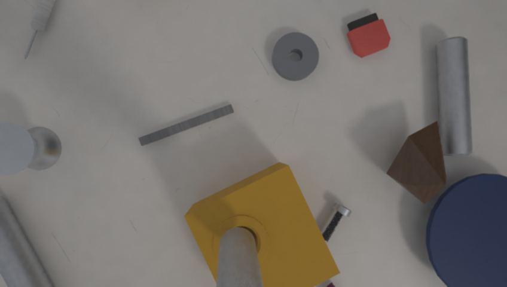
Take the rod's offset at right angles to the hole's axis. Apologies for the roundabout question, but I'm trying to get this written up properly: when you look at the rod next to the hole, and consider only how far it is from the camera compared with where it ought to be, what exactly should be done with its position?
Move it farther from the camera
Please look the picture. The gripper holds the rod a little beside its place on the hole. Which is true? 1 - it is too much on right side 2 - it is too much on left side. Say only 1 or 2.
2
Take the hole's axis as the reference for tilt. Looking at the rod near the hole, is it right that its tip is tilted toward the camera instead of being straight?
Yes
